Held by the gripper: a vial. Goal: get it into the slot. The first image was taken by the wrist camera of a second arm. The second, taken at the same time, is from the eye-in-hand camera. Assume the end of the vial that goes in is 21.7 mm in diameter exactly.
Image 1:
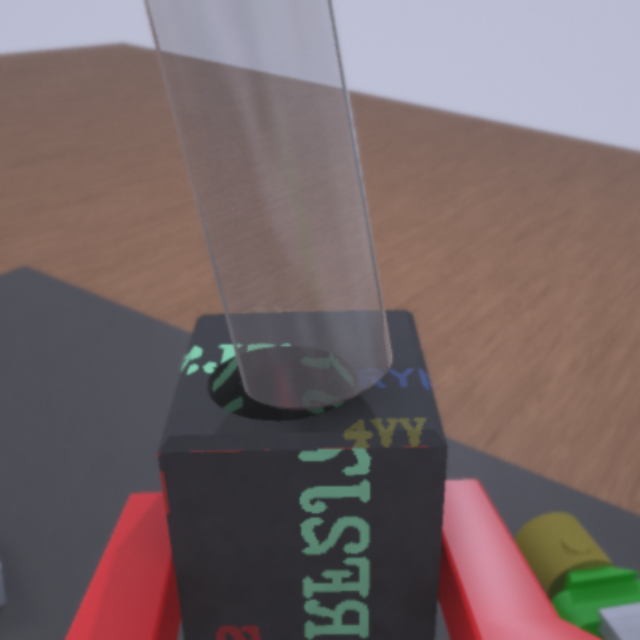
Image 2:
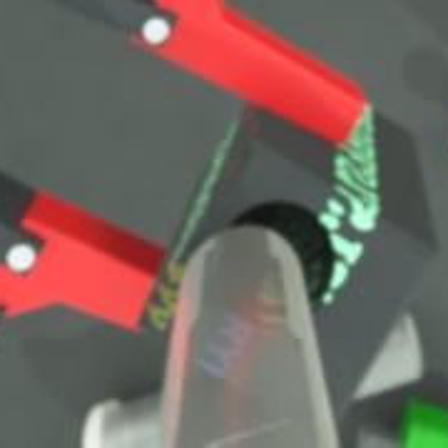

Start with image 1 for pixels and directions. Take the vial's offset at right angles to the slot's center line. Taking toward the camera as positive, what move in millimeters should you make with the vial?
-4 mm

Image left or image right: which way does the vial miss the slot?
Image right

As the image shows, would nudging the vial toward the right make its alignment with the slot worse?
Yes

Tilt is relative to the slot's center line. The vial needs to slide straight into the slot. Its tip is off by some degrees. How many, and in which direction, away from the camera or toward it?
3 degrees, toward the camera.

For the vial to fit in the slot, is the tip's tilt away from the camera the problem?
No

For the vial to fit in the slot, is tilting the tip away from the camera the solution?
Yes

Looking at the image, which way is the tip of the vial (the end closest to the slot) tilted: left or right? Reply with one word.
right
